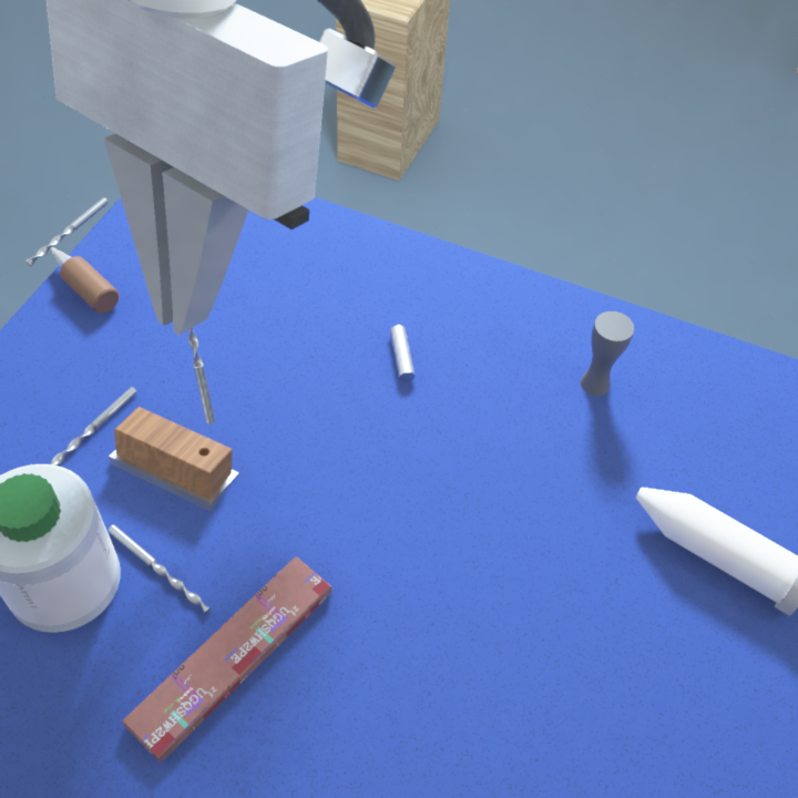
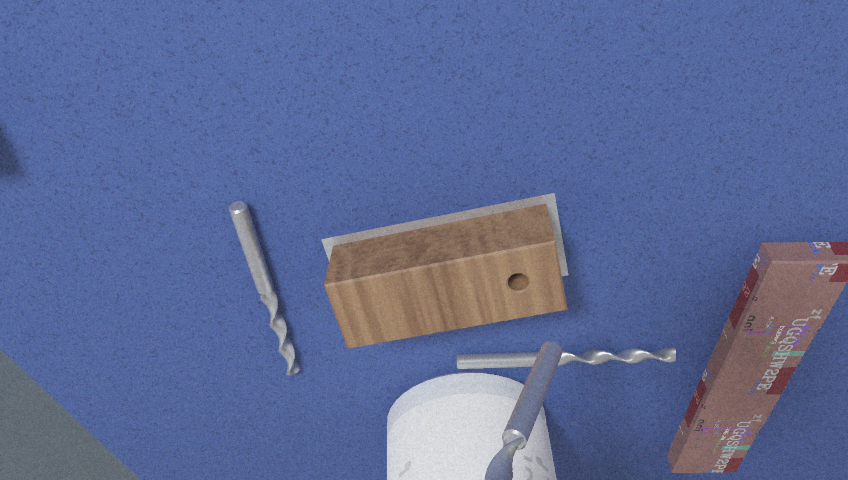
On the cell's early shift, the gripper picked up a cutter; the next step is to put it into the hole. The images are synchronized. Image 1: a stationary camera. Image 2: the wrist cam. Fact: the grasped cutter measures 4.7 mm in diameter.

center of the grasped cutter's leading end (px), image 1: [211, 421]
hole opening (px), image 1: [204, 451]
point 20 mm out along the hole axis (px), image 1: [204, 423]
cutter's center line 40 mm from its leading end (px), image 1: [194, 347]
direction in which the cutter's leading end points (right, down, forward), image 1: [0.11, 0.89, 0.45]
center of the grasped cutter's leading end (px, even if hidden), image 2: [552, 349]
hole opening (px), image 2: [518, 283]
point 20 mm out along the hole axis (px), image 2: [526, 333]
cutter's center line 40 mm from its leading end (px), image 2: [499, 474]
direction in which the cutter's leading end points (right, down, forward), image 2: [0.37, -0.43, 0.83]
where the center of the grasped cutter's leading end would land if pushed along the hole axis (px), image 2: [539, 284]
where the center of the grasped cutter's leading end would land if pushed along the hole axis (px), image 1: [210, 457]

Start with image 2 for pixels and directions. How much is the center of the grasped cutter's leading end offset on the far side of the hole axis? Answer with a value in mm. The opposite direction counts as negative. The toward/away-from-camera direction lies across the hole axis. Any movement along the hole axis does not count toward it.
+1.5

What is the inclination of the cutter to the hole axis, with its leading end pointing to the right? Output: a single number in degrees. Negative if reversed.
+19.3

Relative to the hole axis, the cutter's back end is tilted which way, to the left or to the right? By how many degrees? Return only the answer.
left, 19.3 degrees

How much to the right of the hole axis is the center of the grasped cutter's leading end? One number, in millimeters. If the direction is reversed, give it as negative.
+5.0

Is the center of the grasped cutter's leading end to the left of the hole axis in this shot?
no

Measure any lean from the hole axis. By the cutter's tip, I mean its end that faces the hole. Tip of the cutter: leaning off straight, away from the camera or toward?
Away

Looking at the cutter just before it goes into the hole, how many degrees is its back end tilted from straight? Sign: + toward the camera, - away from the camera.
+7.8°

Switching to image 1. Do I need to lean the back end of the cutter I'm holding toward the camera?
Yes.

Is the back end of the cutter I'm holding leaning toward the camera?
No.

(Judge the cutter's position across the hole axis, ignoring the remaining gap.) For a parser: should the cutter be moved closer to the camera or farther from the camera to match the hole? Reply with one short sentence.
It should be moved farther from the camera.
